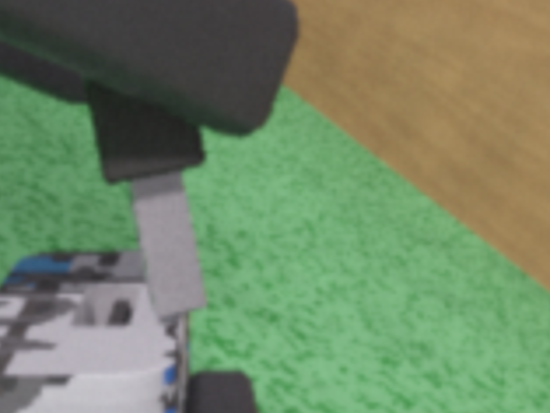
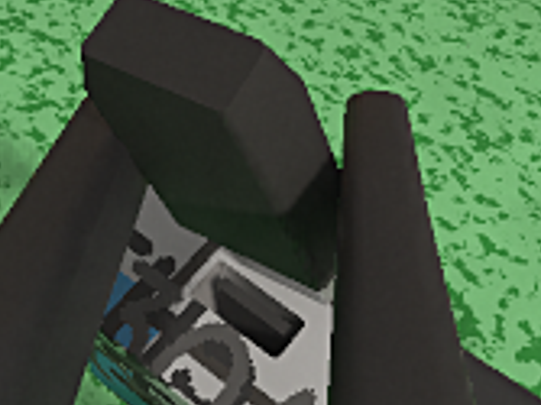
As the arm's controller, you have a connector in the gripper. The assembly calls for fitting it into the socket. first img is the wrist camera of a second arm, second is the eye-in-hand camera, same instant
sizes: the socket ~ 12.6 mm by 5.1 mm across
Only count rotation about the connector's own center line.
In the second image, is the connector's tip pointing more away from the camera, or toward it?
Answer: Away

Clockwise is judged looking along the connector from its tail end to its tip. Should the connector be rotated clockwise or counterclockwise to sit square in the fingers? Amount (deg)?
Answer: 28 degrees counterclockwise

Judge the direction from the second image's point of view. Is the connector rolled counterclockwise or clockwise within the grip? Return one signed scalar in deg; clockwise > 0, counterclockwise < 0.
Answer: 28

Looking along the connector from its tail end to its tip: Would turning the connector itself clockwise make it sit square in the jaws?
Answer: No

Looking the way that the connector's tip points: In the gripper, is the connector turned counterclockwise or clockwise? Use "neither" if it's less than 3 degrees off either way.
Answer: Clockwise
